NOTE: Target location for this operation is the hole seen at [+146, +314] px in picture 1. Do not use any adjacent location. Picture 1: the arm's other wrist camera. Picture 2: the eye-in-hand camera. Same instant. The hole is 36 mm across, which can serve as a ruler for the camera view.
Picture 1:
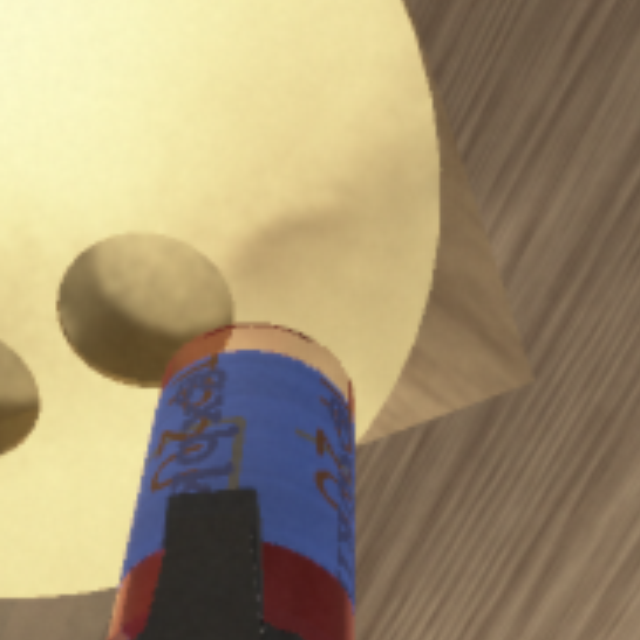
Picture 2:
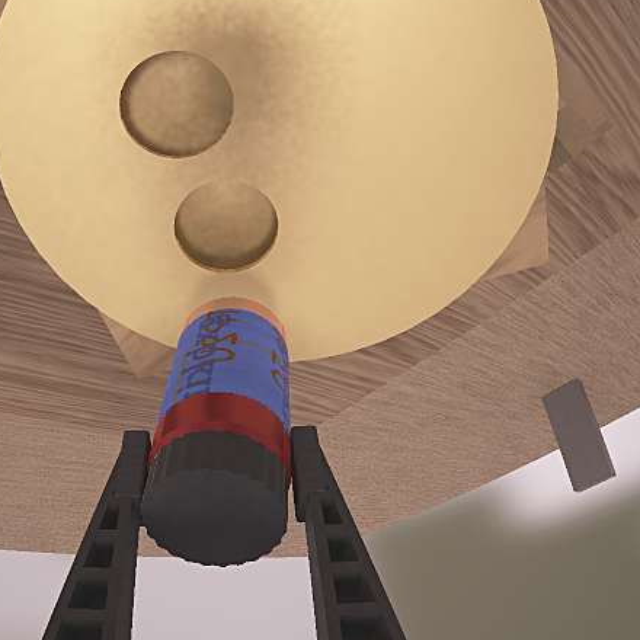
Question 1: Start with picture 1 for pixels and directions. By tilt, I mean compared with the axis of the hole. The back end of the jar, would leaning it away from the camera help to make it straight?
No
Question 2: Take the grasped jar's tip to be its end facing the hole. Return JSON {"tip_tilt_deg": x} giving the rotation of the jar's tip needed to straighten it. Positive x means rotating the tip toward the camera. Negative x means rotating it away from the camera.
{"tip_tilt_deg": -5}
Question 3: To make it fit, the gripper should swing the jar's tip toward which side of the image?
Left
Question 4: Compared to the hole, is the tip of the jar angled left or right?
Right.
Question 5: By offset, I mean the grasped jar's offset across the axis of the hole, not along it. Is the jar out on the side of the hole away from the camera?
No
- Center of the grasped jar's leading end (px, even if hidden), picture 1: (258, 396)
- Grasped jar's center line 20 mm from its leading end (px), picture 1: (249, 473)
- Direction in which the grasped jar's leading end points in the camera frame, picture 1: [0.05, -0.72, 0.69]
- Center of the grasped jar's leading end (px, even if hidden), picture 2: (234, 342)
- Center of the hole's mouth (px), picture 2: (226, 228)
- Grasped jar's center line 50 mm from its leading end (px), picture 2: (221, 447)
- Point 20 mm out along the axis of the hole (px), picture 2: (226, 255)
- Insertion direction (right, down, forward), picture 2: [-0.03, -0.66, 0.75]
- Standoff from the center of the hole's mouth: 36.2 mm
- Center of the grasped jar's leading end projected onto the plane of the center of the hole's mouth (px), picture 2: (232, 283)
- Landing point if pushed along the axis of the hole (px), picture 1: (254, 296)
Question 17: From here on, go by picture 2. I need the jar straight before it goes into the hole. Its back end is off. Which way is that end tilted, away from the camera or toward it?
Toward the camera.
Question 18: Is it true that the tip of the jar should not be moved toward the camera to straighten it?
No
